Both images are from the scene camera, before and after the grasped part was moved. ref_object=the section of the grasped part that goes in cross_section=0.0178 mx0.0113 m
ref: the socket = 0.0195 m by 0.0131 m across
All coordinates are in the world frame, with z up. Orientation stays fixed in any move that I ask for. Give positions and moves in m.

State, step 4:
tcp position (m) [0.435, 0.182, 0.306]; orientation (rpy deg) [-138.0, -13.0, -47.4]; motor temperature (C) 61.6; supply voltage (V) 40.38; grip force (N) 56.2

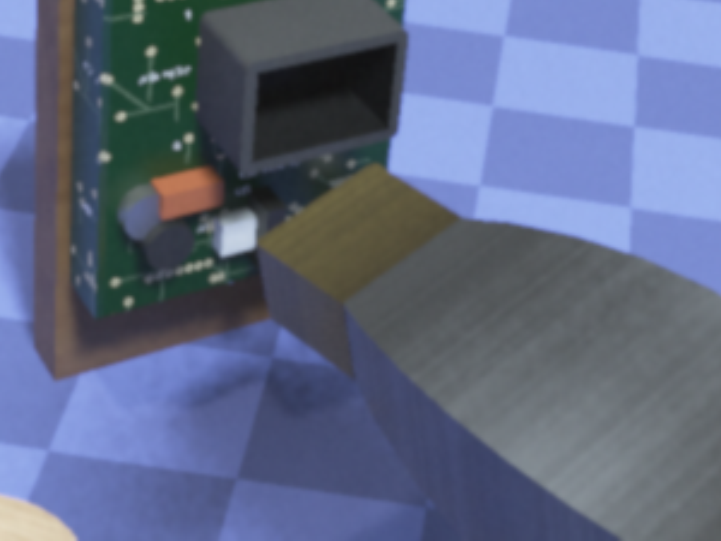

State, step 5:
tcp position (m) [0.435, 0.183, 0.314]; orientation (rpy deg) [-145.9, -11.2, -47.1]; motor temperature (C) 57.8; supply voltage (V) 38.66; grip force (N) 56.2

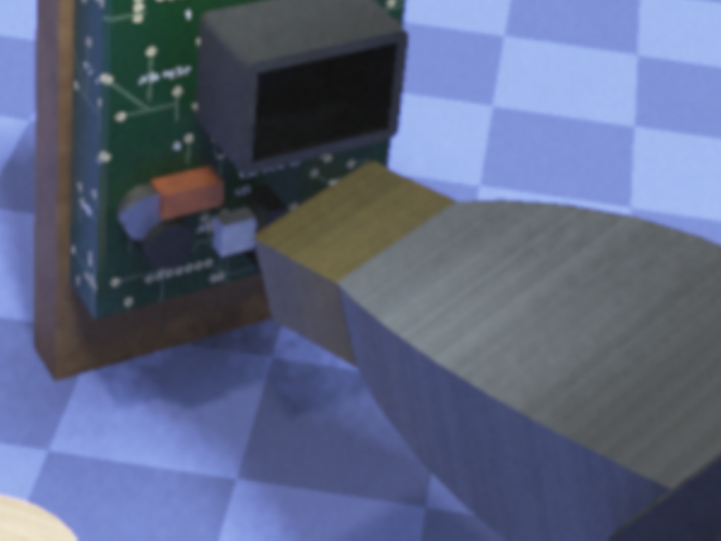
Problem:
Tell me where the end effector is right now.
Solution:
[0.435, 0.183, 0.314]
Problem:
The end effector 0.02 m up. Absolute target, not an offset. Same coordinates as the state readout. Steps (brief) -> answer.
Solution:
Now at [0.435, 0.183, 0.314]
Move by [0.000, 0.000, 0.020]
x: 0.435 + 0.000 = 0.435
y: 0.183 + 0.000 = 0.183
z: 0.314 + 0.020 = 0.334
Answer: [0.435, 0.183, 0.334]
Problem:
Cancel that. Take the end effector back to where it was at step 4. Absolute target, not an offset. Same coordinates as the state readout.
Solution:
[0.435, 0.182, 0.306]
